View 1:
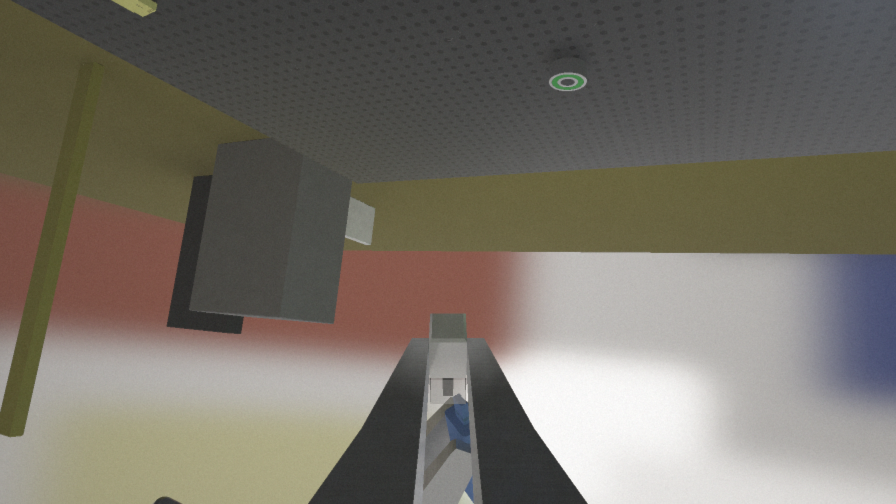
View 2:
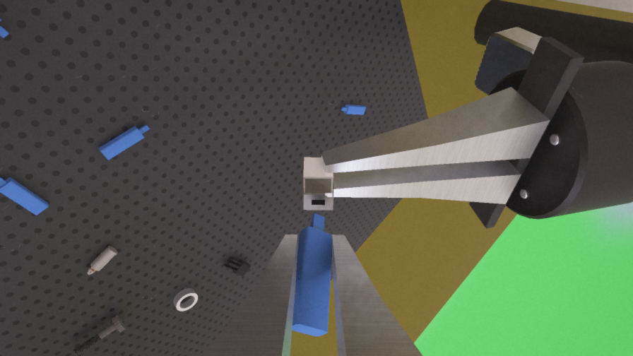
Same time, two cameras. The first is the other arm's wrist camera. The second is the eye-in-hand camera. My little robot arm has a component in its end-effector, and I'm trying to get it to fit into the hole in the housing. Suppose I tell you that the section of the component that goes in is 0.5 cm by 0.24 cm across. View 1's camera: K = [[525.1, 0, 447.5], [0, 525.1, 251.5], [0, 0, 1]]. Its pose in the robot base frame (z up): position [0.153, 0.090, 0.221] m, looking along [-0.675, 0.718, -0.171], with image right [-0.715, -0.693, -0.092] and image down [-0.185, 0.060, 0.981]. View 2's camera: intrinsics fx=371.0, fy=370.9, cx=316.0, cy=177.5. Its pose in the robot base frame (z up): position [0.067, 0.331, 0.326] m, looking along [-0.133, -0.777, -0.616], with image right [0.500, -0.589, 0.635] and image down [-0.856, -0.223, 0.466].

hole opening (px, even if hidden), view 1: [448, 389]
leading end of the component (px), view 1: [460, 399]
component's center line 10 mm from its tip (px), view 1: [463, 420]
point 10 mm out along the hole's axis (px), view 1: [448, 412]
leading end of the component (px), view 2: [318, 216]
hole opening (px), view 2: [318, 202]
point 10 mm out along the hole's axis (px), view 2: [318, 220]
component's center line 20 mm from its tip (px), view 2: [314, 259]
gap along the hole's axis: 4.4 mm
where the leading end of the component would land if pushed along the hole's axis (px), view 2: [318, 208]
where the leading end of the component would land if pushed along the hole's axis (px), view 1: [460, 389]
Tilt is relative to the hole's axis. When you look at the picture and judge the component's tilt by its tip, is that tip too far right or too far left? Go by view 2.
The tip is too far right.
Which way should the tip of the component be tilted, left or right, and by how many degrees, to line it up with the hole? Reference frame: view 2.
Left, 4 degrees
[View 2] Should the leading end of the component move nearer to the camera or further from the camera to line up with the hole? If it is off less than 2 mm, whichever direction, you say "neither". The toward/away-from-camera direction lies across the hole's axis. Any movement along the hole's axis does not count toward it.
nearer
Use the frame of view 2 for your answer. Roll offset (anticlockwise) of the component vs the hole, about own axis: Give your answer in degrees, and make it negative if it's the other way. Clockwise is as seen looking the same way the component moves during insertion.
-31
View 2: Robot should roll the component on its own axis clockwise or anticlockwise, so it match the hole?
anticlockwise
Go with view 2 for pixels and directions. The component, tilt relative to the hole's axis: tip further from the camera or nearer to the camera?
nearer
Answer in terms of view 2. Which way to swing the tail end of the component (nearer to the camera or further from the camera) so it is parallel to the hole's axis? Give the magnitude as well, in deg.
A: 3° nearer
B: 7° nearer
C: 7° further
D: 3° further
B
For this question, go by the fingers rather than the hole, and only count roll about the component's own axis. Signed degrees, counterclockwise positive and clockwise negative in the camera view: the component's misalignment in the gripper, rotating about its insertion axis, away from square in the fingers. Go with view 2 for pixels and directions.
-31°
